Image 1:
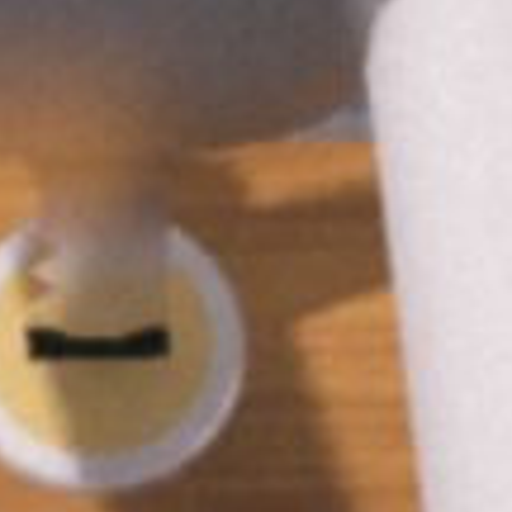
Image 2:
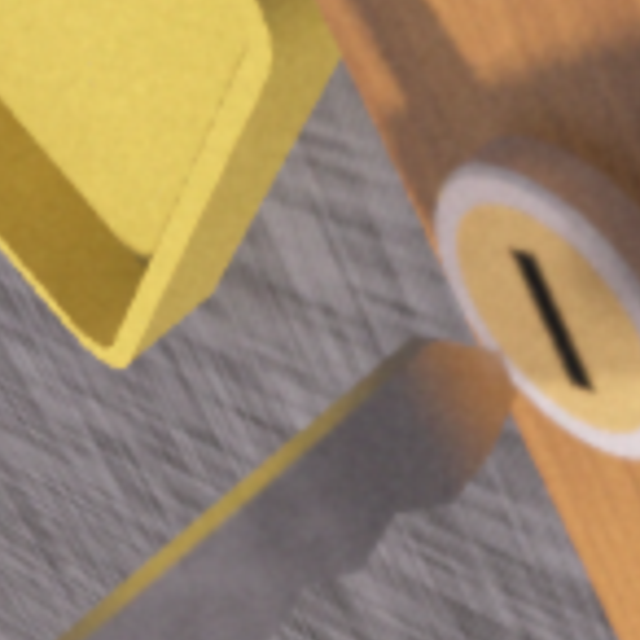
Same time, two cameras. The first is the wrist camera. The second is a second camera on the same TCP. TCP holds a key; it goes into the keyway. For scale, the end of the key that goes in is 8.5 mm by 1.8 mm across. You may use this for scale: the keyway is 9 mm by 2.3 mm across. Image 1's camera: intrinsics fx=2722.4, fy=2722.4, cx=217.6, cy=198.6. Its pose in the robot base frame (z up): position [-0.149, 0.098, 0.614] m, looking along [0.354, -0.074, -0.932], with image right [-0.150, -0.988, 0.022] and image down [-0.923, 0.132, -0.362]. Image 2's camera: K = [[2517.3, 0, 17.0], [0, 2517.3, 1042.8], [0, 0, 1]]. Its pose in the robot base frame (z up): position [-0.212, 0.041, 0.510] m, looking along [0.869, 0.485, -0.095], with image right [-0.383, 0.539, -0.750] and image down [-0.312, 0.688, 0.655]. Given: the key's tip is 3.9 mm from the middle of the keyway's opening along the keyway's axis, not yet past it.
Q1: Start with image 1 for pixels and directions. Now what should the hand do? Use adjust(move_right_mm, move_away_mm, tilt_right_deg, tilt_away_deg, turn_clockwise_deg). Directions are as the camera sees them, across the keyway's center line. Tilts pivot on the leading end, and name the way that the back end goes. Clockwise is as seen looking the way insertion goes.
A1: adjust(0.0, 0.0, 0, 0, 0)

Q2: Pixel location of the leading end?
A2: [96, 322]

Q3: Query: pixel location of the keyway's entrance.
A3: [97, 343]

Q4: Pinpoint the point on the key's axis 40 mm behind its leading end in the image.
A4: [80, 52]

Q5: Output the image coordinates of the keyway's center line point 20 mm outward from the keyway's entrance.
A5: [90, 230]

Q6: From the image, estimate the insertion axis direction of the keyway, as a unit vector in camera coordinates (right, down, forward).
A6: [-0.02, 0.36, 0.93]

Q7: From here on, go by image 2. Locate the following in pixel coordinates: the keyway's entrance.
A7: [554, 321]

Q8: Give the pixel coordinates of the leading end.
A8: [498, 368]

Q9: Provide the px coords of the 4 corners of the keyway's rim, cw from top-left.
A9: [508, 246], [535, 252], [598, 394], [571, 386]

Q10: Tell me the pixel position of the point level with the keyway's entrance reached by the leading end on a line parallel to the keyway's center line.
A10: [553, 320]

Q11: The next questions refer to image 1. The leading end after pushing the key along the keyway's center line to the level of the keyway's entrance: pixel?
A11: [97, 343]
